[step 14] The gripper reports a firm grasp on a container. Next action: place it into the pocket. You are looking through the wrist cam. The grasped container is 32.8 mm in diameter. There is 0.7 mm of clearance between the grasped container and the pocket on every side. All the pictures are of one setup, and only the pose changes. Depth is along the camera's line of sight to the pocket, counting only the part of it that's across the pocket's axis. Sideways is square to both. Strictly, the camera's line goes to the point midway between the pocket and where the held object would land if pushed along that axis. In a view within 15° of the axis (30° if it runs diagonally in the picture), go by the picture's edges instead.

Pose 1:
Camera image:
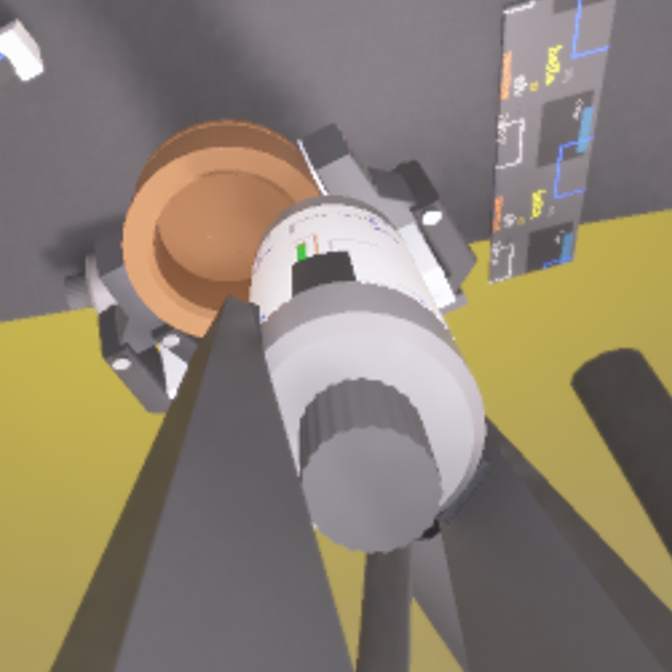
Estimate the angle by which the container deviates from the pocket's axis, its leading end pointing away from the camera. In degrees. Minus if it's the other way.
+8
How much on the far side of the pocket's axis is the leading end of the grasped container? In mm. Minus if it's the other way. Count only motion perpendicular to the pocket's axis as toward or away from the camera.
+4.1
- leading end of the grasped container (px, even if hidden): [330, 267]
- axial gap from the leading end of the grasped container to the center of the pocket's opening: 8.8 mm

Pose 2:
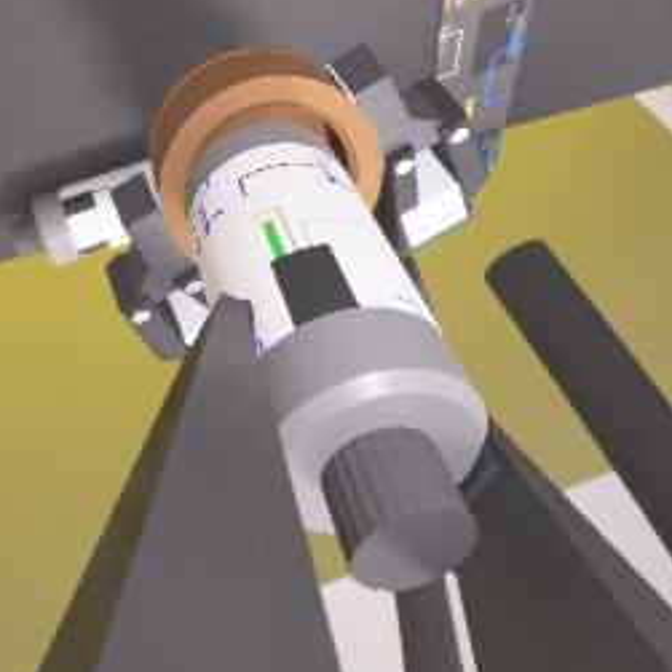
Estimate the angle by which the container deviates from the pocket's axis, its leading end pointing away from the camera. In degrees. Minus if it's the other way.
-8
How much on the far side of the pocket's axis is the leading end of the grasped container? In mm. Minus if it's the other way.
-2.4
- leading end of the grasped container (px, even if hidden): [260, 187]
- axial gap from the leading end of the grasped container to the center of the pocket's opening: 2.7 mm

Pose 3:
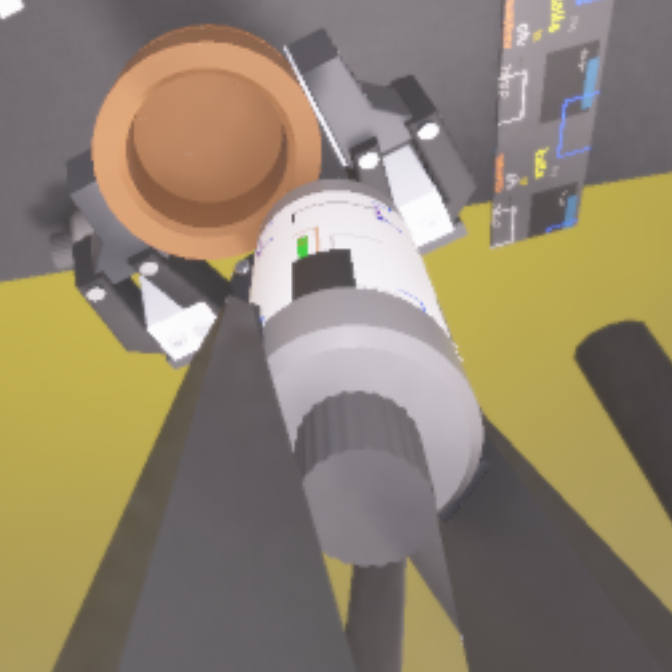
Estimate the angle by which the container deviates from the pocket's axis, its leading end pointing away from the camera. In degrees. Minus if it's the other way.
+3
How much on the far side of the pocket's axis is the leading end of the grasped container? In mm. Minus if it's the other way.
+24.6
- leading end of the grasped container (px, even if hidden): [333, 249]
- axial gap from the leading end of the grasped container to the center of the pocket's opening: 1.9 mm

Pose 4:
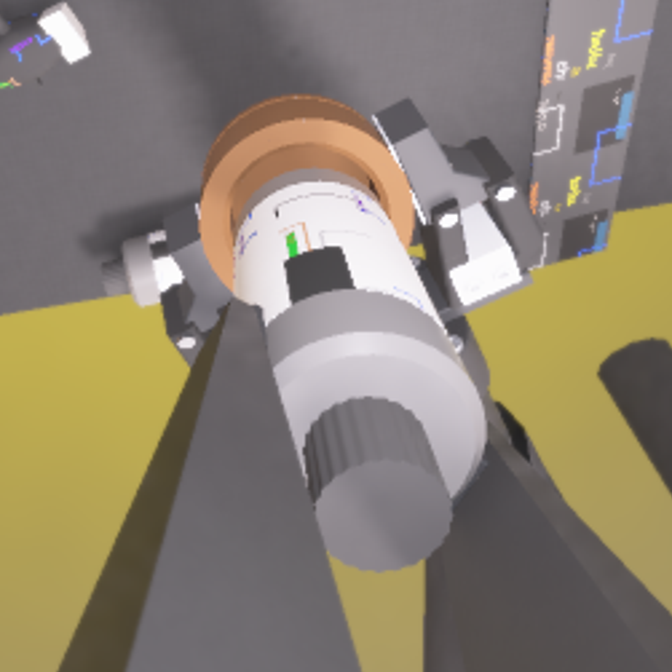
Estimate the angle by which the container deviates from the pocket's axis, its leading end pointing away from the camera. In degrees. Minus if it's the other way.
0
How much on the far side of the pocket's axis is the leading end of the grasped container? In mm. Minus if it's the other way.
0.0
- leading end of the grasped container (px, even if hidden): [310, 237]
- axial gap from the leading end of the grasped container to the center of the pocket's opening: 8.4 mm

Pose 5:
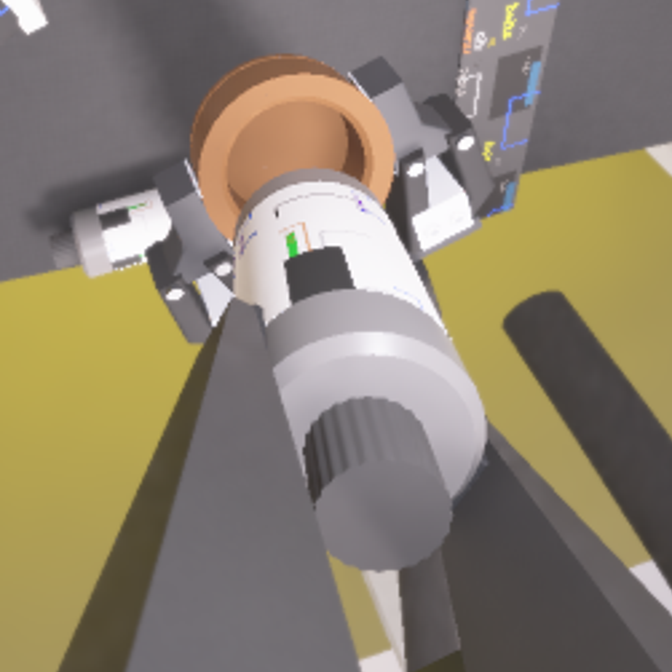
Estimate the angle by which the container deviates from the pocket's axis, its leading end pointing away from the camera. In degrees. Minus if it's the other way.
+5
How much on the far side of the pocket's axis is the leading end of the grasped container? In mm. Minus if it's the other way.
+3.7
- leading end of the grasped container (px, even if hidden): [310, 237]
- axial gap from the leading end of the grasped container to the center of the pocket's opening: 24.5 mm

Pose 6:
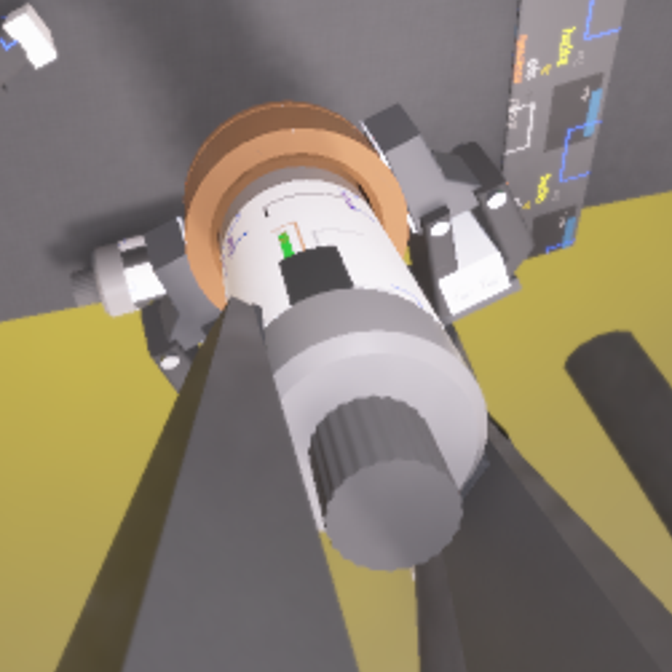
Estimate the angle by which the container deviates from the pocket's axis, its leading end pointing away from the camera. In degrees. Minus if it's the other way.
0
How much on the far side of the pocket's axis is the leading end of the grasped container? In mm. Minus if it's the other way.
-0.1
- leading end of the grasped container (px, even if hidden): [296, 236]
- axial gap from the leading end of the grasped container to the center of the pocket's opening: 0.2 mm
